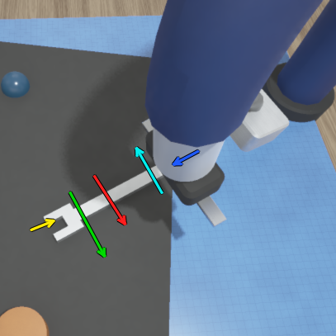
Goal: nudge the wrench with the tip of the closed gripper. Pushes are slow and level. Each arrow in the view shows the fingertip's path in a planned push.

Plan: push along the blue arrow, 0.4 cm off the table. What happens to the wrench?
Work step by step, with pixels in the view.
The push goes from (198, 151) to (174, 164).
In the view, it goes mostly left.
The center of mass is at (110, 197).
The push's line passes through the center of mass.
Pushing left, through the center of mass, slides it with almost no turn.
Answer: It slides along with almost no turn.
